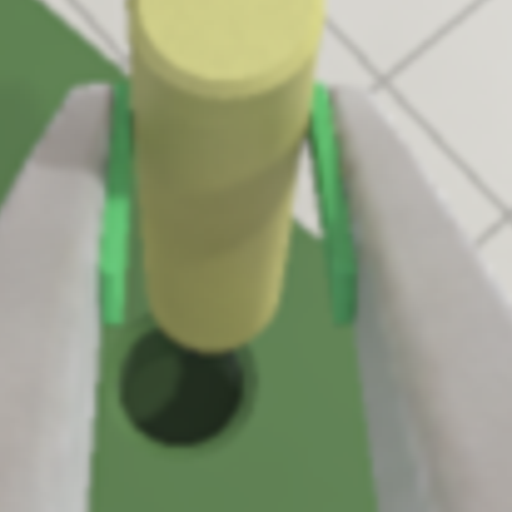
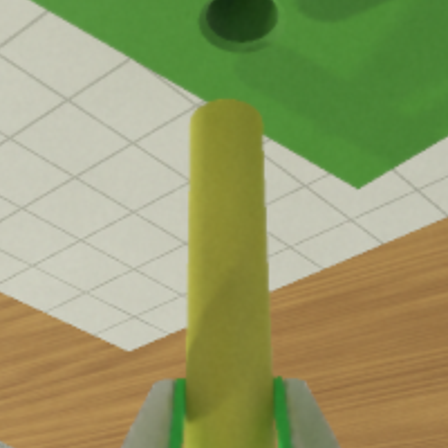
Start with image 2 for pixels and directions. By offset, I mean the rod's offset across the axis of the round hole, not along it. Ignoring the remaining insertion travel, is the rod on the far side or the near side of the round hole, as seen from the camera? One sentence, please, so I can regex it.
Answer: It is on the far side.
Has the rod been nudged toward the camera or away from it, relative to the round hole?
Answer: Away from it
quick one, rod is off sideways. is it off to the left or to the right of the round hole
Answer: to the left
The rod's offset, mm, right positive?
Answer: -3.6 mm
